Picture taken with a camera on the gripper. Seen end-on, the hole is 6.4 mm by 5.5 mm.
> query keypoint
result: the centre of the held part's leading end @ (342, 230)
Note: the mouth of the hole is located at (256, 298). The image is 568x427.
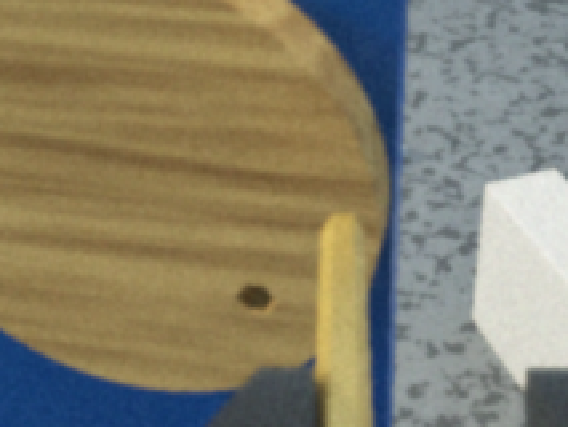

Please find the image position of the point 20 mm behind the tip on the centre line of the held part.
(342, 302)
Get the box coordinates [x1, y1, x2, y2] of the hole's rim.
[238, 285, 273, 312]
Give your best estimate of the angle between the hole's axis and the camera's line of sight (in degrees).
45
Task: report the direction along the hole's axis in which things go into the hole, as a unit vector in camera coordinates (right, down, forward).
[0.19, -0.57, 0.80]
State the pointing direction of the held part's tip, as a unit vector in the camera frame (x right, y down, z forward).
[0.00, -0.42, 0.91]
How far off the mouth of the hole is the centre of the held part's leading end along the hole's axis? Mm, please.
8.1 mm
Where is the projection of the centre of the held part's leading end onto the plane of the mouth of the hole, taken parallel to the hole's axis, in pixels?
(353, 197)
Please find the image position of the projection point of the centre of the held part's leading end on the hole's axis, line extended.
(242, 332)
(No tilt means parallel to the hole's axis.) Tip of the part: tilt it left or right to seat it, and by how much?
Right by 7°
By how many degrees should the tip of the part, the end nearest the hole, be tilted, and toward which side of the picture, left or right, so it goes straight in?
7° to the right
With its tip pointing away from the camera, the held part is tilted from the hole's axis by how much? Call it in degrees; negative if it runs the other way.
14
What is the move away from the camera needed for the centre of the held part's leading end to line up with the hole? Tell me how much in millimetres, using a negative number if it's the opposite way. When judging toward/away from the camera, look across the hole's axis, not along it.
26.7
